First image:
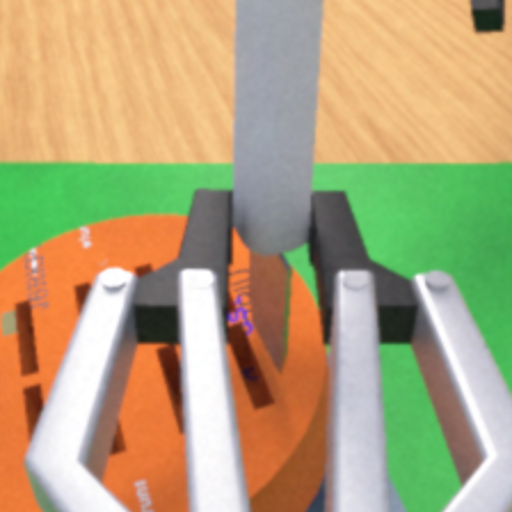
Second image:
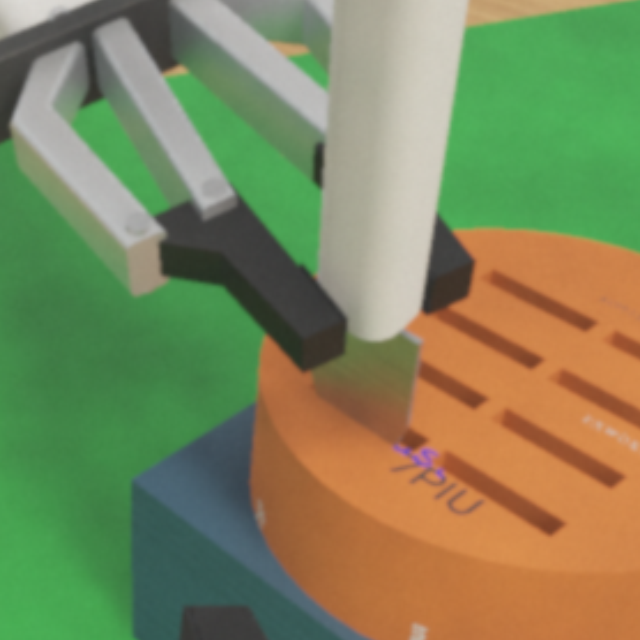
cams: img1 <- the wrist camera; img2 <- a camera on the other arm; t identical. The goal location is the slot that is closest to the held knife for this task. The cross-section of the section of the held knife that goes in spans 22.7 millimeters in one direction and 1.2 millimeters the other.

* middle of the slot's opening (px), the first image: (247, 364)
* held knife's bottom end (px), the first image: (266, 347)
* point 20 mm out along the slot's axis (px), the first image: (234, 311)
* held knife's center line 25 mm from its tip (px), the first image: (269, 265)
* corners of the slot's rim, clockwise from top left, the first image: (223, 327), (241, 321), (275, 403), (254, 410)
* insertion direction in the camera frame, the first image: [0.11, 0.79, 0.60]
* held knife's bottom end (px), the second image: (355, 420)
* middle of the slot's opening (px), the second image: (368, 412)
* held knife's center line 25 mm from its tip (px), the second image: (364, 337)
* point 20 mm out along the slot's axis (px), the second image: (381, 331)
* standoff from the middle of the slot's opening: 2 mm
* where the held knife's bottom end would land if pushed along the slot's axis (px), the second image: (354, 428)
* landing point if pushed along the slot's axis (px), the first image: (267, 352)

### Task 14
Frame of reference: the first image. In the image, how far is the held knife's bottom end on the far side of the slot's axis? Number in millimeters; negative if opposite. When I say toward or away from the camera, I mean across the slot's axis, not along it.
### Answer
2

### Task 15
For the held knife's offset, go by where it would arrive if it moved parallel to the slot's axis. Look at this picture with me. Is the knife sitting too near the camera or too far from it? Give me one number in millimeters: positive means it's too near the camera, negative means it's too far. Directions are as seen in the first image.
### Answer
-2 mm

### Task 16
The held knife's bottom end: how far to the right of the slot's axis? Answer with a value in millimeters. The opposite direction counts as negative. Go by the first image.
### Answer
5

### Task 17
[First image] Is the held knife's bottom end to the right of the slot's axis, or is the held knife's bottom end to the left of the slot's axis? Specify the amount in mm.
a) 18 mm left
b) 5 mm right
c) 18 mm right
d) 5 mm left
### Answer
b

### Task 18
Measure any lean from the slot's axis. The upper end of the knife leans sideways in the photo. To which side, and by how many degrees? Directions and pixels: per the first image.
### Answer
Right, 11°

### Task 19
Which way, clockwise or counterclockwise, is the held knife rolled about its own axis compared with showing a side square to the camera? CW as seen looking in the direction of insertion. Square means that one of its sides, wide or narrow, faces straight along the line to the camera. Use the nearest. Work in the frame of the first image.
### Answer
counterclockwise

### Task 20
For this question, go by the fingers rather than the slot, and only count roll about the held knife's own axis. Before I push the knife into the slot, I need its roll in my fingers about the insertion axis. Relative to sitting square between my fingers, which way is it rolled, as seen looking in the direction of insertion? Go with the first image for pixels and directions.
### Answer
Counterclockwise

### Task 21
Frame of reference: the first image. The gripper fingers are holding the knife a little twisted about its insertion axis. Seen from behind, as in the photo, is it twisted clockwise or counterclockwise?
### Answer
Counterclockwise

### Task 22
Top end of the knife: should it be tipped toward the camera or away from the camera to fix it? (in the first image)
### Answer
toward

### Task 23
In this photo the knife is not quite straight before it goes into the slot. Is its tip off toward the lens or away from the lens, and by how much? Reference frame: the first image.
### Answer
Toward the lens, 8°

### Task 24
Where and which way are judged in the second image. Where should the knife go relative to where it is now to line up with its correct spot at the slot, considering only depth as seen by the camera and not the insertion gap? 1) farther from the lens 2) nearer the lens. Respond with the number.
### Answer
1
